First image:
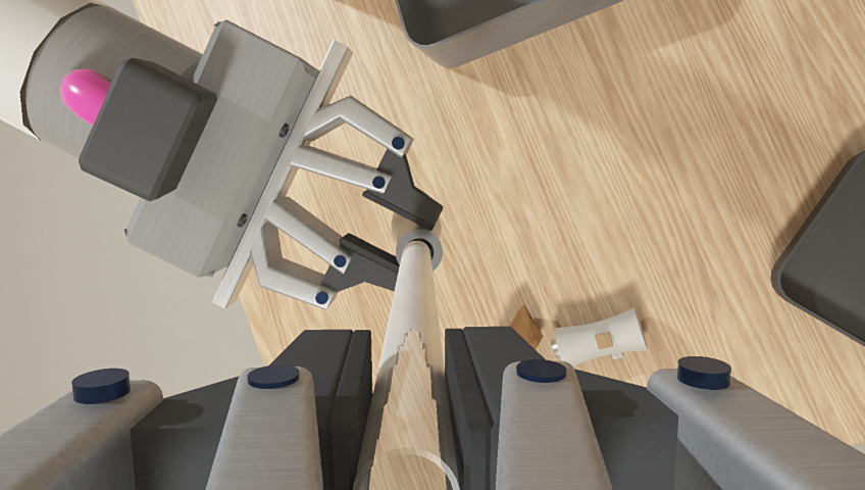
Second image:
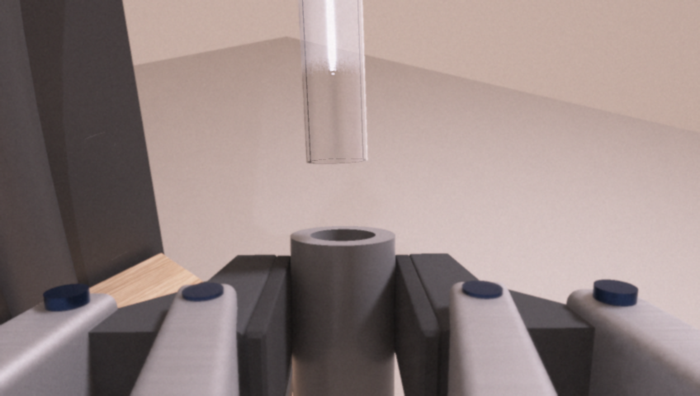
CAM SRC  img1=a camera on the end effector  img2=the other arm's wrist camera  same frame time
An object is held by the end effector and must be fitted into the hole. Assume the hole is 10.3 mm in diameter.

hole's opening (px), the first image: (419, 252)
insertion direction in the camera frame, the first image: [-0.04, -0.17, 0.98]
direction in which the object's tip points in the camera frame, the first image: [-0.02, -0.12, 0.99]
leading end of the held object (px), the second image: (337, 160)
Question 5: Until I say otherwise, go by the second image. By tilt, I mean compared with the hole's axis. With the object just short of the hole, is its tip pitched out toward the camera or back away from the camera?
Back away from the camera
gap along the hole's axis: 12 mm
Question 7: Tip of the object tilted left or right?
Right
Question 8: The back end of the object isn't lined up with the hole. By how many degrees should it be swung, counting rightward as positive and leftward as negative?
+2°
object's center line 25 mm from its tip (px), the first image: (415, 265)
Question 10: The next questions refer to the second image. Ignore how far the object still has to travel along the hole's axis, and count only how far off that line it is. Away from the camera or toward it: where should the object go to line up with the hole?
Away from it
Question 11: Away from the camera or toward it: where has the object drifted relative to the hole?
Toward it
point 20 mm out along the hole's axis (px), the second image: (342, 105)
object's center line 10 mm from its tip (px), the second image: (334, 93)
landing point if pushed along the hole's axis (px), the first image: (415, 248)
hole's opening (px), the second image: (342, 234)
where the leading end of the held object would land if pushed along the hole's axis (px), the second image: (337, 236)
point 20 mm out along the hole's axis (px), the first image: (420, 263)
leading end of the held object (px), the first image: (416, 254)
